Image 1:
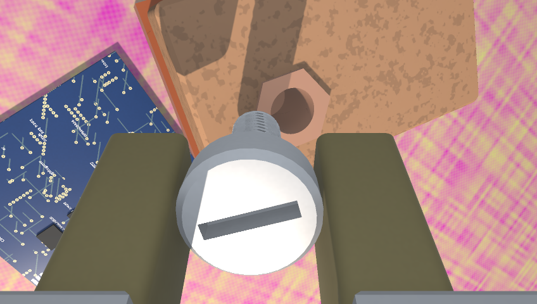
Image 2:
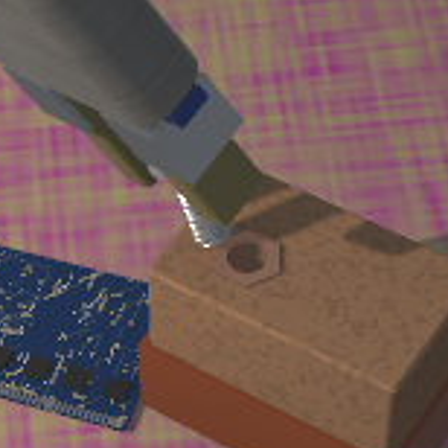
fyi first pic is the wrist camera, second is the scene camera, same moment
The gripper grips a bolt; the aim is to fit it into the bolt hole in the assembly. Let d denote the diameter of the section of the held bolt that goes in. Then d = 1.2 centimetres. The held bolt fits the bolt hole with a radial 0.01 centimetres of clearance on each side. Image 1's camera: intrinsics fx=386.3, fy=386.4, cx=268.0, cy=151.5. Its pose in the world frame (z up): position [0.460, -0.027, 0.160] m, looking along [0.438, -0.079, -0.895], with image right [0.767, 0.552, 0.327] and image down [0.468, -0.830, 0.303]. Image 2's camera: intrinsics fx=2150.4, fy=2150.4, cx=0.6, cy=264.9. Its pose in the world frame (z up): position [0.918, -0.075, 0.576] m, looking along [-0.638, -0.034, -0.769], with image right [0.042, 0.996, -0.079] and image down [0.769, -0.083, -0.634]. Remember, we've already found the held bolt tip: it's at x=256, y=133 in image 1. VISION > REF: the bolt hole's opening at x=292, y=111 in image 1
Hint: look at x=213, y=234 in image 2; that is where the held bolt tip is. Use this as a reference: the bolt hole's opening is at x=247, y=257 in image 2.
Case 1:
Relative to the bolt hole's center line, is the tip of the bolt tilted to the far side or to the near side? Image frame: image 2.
near side
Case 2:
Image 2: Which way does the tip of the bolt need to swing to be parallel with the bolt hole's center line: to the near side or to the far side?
far side
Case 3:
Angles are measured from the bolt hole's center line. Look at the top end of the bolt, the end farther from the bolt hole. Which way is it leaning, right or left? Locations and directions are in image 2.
Left
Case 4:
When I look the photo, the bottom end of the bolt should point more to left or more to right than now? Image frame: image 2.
left
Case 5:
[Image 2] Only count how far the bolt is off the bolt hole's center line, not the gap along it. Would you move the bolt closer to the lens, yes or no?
Yes
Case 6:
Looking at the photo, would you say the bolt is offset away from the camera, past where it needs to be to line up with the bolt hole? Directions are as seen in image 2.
Yes
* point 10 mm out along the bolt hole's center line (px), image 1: x=309, y=120
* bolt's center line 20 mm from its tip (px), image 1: x=253, y=168
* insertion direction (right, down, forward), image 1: [-0.33, -0.30, 0.90]
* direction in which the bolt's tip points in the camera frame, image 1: [0.00, -0.39, 0.92]
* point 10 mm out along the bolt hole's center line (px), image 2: x=247, y=236
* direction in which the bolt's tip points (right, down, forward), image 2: [0.33, 0.75, 0.58]
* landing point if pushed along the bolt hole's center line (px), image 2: x=213, y=242
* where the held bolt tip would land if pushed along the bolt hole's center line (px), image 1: x=251, y=128
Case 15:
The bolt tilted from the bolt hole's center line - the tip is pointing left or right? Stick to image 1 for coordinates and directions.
right
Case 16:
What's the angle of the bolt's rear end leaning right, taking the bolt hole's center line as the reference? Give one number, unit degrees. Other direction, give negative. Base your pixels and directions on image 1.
-19.0
